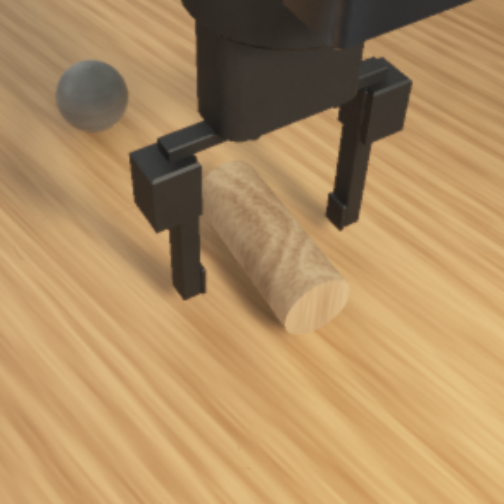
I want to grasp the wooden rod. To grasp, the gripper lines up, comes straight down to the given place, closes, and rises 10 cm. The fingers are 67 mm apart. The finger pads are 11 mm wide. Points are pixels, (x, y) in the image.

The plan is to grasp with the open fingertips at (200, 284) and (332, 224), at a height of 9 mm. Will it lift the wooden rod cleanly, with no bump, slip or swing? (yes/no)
yes
